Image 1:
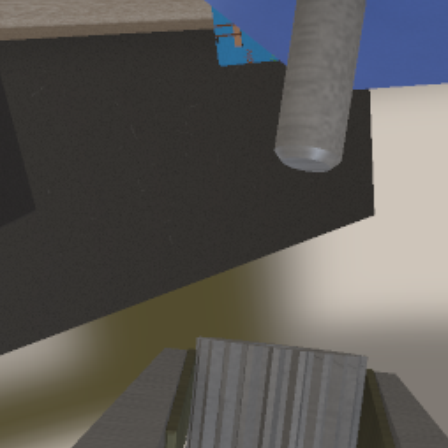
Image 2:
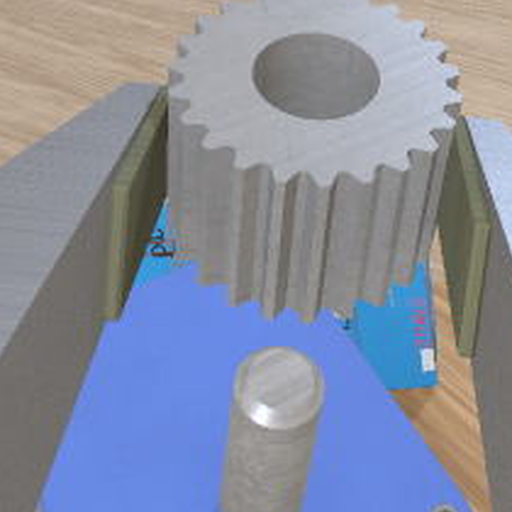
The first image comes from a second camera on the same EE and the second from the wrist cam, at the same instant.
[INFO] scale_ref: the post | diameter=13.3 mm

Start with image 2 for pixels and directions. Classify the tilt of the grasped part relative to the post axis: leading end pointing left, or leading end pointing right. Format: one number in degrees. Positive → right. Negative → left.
2.0

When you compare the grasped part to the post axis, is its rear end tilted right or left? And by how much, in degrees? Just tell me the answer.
left, 2.0 degrees

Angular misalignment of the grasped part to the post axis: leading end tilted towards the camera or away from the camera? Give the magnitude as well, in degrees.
away, 0.3 degrees
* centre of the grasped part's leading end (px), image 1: (282, 346)
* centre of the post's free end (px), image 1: (306, 164)
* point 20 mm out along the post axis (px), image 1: (291, 266)
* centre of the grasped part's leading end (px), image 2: (302, 207)
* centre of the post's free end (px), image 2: (280, 378)
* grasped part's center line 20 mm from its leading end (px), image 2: (314, 91)
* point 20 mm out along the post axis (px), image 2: (295, 289)
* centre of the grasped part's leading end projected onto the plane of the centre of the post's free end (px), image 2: (275, 377)
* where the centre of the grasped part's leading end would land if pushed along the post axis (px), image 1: (310, 165)

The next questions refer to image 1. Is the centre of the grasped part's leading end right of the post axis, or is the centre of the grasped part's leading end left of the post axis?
right

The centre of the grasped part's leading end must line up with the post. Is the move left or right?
left
